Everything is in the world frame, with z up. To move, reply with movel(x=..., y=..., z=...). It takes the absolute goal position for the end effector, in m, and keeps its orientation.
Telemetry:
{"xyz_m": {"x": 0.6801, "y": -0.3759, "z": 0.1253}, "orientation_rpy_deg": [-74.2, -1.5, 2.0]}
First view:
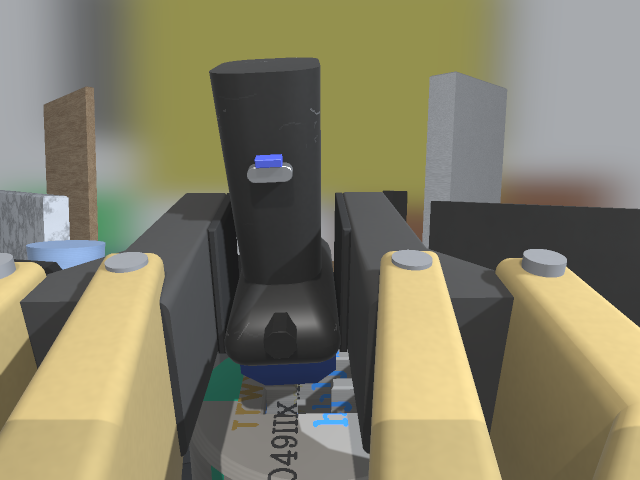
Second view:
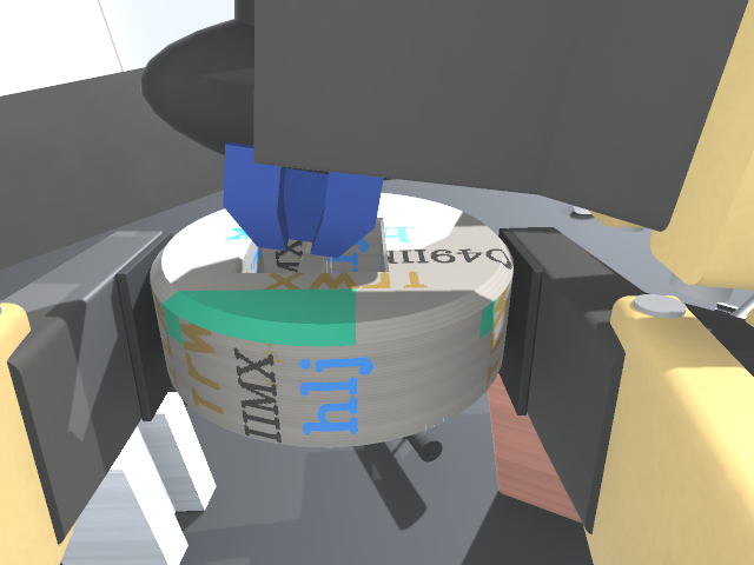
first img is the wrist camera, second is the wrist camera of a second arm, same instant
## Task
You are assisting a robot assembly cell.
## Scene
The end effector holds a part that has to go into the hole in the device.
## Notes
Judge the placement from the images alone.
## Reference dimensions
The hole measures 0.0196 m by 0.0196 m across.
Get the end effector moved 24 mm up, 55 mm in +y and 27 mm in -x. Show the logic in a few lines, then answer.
Now at {"x": 0.6801, "y": -0.3759, "z": 0.1253}
Move by {"x": -0.0270, "y": 0.0550, "z": 0.0240}
x: 0.6801 - 0.0270 = 0.6531
y: -0.3759 + 0.0550 = -0.3209
z: 0.1253 + 0.0240 = 0.1493
So: movel(x=0.6531, y=-0.3209, z=0.1493)
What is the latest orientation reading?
[-74.2, -1.5, 2.0]
